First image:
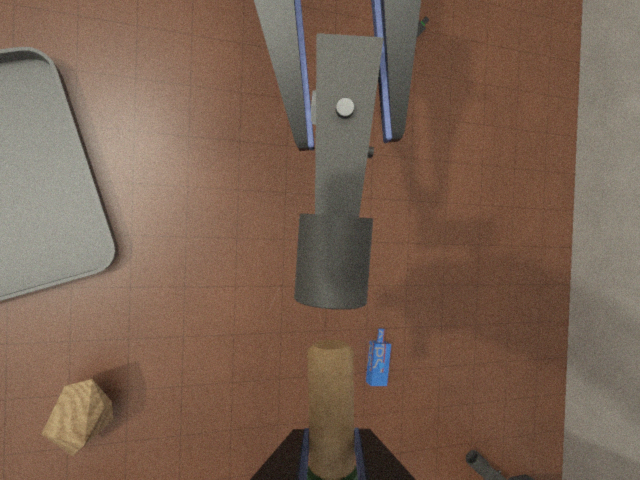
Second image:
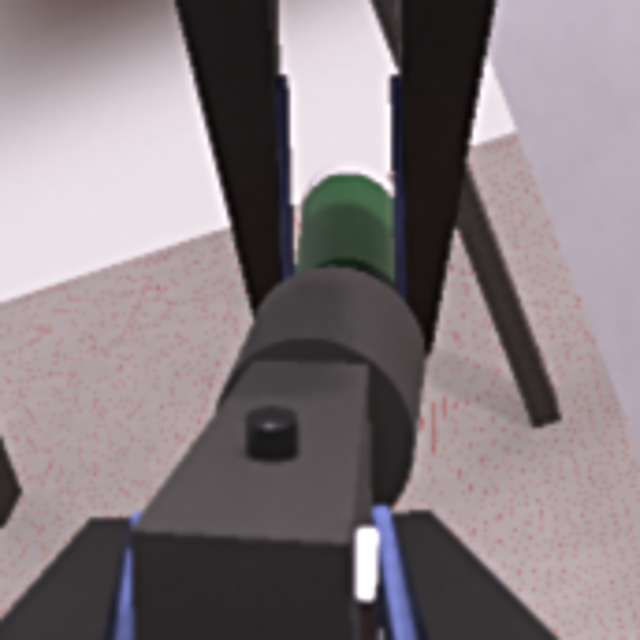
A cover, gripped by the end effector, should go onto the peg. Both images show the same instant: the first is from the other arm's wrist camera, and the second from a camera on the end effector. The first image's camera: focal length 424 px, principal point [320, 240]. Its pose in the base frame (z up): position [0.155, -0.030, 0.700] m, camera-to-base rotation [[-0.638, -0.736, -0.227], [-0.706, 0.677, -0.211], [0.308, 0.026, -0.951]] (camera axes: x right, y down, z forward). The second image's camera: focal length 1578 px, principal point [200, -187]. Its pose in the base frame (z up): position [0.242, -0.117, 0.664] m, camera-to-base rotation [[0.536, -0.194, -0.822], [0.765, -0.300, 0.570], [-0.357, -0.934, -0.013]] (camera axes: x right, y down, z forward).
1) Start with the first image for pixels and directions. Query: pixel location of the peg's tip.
[330, 344]
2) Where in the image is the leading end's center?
[330, 301]
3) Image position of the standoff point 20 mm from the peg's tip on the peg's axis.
[329, 264]
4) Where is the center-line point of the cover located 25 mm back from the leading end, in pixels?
[338, 186]
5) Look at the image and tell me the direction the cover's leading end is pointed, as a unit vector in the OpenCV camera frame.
[-0.07, 1.00, 0.07]
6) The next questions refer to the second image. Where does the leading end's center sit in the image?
[336, 353]
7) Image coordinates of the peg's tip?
[344, 432]
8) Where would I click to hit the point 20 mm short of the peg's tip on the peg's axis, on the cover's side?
[341, 528]
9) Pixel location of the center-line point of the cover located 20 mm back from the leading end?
[310, 445]
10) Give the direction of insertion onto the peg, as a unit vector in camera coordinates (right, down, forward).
[0.10, -0.03, 0.99]
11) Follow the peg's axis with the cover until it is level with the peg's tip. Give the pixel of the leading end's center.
[338, 303]
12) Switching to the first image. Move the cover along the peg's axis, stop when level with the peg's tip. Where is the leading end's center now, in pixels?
[331, 361]
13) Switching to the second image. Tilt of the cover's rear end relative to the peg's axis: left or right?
left
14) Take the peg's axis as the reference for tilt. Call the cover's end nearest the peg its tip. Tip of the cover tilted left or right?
Right
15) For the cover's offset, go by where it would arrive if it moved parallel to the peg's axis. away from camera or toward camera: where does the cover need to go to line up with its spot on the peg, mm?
away from camera, 12.7 mm
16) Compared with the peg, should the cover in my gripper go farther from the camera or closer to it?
It should go farther from the camera.
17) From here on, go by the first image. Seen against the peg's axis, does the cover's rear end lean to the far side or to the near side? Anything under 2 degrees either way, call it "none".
none
